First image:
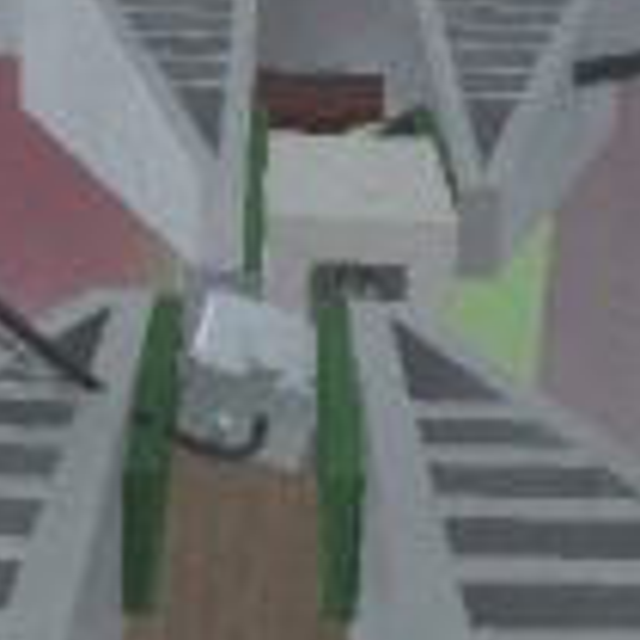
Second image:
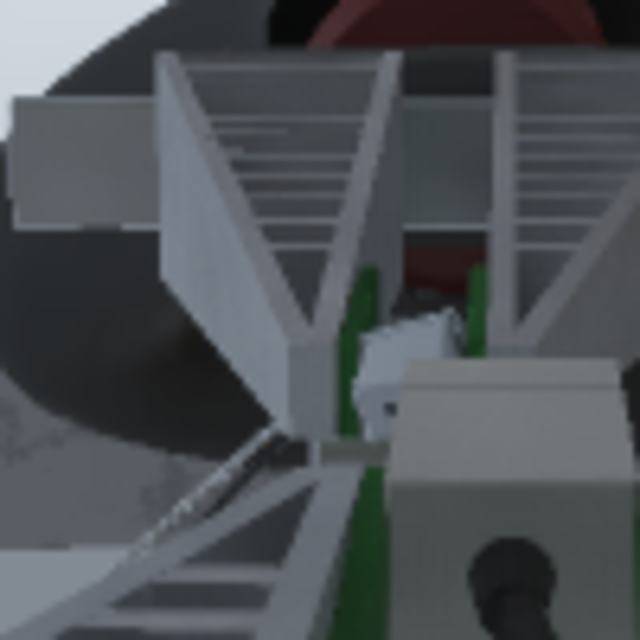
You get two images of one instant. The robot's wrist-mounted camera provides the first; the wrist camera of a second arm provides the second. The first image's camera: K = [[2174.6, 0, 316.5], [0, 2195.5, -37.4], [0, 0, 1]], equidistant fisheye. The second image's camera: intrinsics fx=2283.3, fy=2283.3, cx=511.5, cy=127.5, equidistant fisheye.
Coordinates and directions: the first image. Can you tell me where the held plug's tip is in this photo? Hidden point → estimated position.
x=250, y=330
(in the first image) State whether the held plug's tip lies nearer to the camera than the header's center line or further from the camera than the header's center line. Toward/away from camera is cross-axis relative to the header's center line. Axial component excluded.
nearer
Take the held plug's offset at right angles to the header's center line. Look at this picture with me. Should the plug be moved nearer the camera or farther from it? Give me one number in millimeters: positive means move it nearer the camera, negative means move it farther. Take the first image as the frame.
-2 mm
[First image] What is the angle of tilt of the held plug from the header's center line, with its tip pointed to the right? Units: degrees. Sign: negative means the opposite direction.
0
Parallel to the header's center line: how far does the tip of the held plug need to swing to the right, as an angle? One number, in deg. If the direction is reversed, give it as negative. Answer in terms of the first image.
0
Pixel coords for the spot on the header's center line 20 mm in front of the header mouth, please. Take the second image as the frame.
x=512, y=371
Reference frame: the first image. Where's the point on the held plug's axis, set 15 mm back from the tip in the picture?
x=247, y=401
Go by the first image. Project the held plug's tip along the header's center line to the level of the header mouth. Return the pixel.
x=252, y=280
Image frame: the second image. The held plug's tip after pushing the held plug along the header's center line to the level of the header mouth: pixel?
x=396, y=452
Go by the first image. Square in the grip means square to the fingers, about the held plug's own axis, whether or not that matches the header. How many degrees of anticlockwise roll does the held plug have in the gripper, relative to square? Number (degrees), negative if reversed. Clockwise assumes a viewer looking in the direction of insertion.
-16
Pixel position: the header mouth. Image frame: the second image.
x=512, y=441
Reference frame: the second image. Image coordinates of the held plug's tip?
x=404, y=406
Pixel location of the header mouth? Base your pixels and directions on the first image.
x=358, y=295
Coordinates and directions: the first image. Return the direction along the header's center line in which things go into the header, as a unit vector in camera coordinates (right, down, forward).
[-0.02, -0.14, 0.99]
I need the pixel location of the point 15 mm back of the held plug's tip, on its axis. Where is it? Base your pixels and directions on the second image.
x=412, y=358
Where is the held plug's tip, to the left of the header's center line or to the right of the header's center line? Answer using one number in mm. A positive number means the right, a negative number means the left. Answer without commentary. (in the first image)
-8
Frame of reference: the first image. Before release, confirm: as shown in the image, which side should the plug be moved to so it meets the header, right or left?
Right
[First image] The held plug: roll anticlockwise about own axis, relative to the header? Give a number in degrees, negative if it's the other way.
-16
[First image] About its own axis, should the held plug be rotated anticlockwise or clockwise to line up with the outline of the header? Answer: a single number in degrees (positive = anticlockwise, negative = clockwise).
16
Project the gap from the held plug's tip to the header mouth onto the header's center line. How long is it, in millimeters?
12 mm
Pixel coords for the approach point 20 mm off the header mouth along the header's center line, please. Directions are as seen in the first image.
x=368, y=381
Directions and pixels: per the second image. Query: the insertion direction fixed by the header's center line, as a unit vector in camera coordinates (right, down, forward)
[0.00, 0.14, -0.99]
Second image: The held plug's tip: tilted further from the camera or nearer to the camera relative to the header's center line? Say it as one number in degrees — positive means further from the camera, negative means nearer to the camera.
0
